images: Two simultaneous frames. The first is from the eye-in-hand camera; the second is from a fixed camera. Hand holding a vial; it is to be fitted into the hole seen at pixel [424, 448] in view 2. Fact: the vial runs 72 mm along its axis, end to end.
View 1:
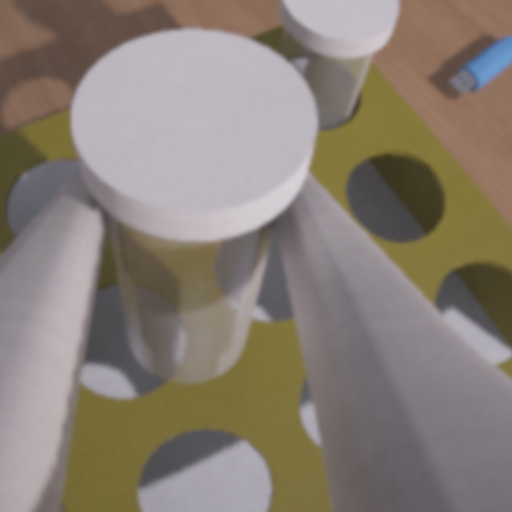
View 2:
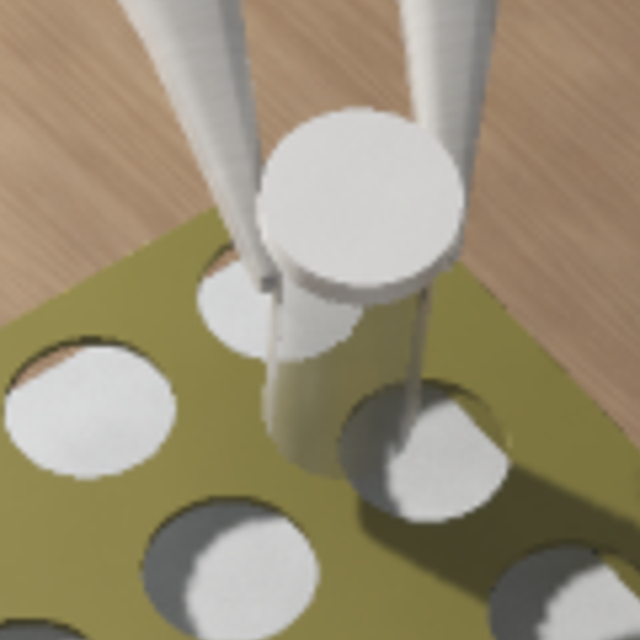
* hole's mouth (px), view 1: (123, 338)
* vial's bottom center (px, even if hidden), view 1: (187, 330)
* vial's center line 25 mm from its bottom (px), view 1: (188, 280)
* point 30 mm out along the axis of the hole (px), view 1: (111, 303)
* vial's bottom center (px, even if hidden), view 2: (339, 413)
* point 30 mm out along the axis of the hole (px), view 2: (431, 345)
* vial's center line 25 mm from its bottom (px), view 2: (347, 343)
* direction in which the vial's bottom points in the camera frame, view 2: [-0.05, 0.47, 0.88]
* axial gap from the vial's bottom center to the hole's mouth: 12.4 mm
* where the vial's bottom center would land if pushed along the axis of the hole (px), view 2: (338, 455)
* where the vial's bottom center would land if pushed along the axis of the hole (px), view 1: (186, 343)
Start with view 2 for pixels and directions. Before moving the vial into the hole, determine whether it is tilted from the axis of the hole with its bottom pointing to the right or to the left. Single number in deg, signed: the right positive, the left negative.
-2
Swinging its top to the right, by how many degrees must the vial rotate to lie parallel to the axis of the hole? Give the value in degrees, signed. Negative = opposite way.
-2
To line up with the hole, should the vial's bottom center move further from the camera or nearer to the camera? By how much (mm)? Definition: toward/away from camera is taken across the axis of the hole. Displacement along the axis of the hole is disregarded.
2.3 mm further
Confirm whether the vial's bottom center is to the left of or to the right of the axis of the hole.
left
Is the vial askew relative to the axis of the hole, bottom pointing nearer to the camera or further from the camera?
further
